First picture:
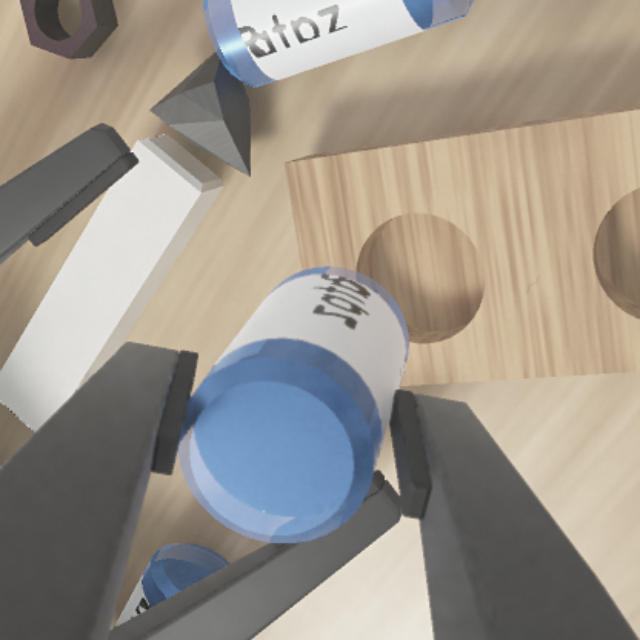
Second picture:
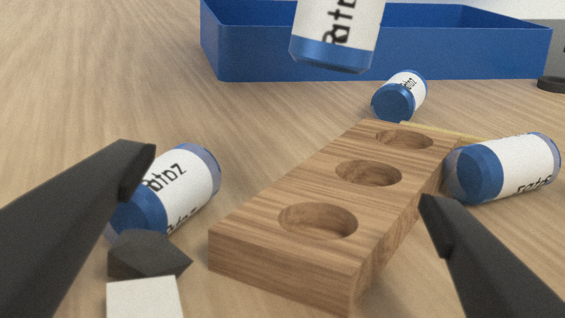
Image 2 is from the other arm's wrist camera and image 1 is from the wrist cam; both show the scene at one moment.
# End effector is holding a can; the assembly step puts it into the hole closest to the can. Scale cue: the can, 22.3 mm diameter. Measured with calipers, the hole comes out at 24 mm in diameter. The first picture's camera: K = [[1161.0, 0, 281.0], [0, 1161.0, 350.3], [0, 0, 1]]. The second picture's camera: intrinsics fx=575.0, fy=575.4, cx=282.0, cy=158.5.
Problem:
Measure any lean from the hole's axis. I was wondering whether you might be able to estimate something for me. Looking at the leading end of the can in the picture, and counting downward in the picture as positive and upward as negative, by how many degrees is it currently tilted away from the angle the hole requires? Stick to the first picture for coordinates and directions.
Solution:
-2°
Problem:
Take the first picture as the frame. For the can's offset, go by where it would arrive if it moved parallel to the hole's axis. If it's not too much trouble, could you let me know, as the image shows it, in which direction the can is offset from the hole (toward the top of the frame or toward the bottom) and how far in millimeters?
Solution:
Toward the top of the frame, 1.1 mm
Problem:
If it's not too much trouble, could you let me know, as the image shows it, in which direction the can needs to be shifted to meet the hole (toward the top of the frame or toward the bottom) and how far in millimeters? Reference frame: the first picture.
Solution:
Toward the bottom of the frame, 1.1 mm
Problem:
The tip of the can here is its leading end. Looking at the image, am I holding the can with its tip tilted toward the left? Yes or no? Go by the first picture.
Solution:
Yes
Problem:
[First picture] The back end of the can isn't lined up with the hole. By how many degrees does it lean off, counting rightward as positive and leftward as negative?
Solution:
+11°
